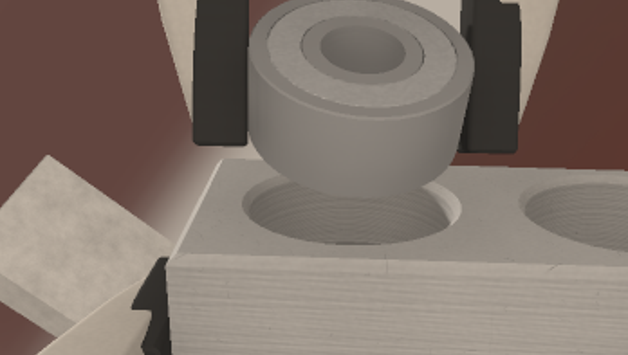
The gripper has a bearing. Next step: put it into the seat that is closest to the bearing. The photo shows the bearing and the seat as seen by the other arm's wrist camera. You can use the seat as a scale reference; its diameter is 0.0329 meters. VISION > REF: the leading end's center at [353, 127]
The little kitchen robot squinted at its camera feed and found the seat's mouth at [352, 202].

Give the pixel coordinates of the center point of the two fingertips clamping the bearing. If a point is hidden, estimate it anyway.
[355, 149]

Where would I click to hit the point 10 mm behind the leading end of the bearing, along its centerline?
[360, 72]

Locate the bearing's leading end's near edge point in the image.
[348, 196]

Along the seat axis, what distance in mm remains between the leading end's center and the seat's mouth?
12 mm

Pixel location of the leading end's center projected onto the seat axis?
[353, 127]

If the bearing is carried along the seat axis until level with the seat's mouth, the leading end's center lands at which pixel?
[352, 202]

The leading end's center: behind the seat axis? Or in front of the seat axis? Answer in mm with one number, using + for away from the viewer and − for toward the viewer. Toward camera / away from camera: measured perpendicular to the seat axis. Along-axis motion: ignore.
0

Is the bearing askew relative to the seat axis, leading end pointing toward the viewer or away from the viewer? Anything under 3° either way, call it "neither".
away

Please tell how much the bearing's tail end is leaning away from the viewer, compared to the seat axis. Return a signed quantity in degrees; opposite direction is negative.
-21.3

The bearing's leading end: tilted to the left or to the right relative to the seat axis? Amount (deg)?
4.3° left
